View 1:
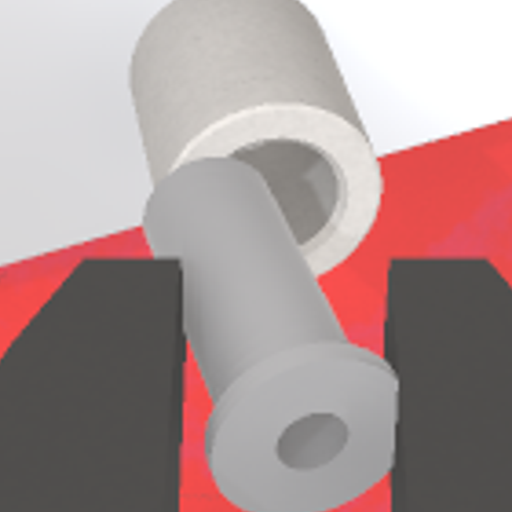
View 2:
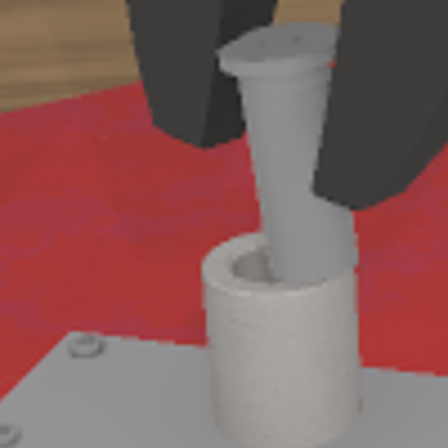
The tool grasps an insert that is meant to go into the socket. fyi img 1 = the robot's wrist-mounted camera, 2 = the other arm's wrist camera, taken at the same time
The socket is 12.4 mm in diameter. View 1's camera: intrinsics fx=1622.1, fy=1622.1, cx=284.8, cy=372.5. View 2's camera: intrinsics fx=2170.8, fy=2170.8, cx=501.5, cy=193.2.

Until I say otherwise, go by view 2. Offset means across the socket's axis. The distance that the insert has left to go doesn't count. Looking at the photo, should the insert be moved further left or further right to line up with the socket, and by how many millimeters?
Further left, 5 mm
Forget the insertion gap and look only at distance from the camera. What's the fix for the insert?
Move it away from the camera.
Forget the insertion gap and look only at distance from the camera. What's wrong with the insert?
Too close to the camera.
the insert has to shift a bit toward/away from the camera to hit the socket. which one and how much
away, 4 mm
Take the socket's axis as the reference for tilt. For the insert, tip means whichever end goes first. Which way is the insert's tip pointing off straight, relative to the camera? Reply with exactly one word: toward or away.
toward
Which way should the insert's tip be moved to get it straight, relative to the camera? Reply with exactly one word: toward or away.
away
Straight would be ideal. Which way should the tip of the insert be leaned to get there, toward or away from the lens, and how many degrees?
Away from the lens, 3°
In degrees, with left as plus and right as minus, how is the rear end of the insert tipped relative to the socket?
+5°
